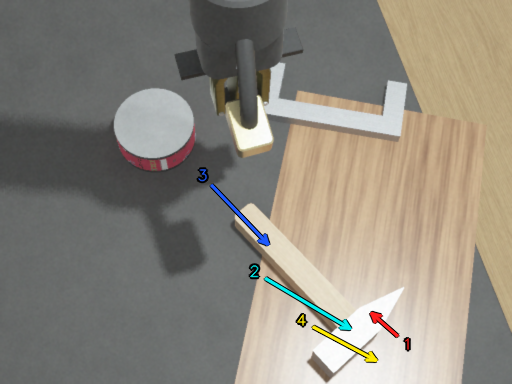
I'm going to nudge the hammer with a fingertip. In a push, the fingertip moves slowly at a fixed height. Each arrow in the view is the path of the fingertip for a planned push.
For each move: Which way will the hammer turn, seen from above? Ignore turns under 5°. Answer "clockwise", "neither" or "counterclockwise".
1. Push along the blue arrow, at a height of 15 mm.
neither
